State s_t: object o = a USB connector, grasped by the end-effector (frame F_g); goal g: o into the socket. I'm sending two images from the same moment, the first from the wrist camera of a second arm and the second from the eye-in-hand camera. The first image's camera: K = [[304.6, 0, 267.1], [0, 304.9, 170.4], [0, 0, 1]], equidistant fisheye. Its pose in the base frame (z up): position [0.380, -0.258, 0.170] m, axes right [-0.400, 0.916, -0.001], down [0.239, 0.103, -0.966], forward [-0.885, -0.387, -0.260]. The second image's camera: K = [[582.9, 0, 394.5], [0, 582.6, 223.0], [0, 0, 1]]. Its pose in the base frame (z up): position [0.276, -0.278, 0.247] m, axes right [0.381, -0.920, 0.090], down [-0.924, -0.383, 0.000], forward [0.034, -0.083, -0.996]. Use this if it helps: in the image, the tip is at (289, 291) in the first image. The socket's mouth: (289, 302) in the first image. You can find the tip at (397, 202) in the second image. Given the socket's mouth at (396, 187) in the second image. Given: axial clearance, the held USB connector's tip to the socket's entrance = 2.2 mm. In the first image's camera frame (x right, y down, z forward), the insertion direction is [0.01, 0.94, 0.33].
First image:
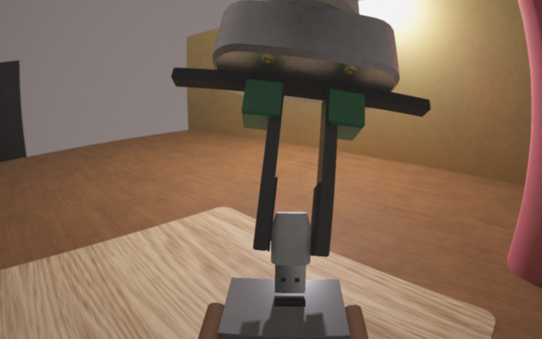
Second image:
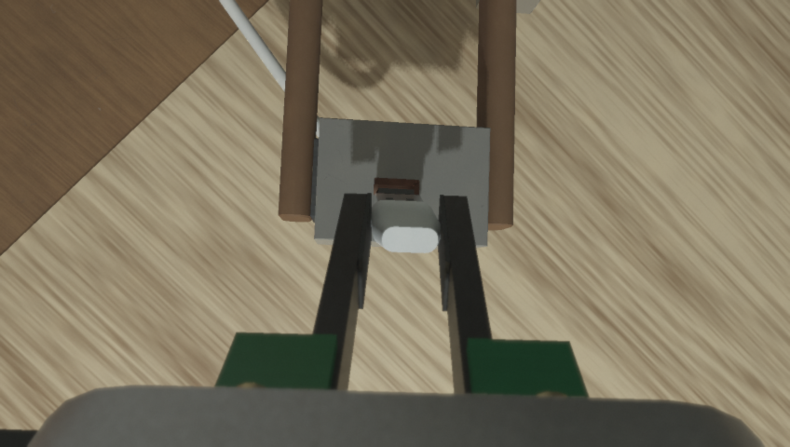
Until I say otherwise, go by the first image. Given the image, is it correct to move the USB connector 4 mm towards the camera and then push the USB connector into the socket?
Not yet. Tilt the USB connector's tail end 21 degrees towards the camera, pivoting on its tip. Then make that move, and guide it straight in.
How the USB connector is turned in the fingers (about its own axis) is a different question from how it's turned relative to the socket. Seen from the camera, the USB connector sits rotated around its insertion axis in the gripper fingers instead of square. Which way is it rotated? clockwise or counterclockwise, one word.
clockwise
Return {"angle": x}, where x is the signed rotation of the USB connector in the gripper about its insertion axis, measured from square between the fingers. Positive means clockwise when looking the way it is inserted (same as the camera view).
{"angle": 3}
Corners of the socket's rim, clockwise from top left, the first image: (274, 298), (305, 298), (305, 306), (273, 306)
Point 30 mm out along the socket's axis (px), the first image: (292, 238)
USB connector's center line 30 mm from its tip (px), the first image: (291, 217)
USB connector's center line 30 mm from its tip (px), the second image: (409, 237)
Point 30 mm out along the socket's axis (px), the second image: (411, 168)
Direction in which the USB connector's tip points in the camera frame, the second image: [-0.08, -0.29, 0.95]
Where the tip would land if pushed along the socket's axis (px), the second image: (396, 203)
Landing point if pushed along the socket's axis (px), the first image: (289, 295)
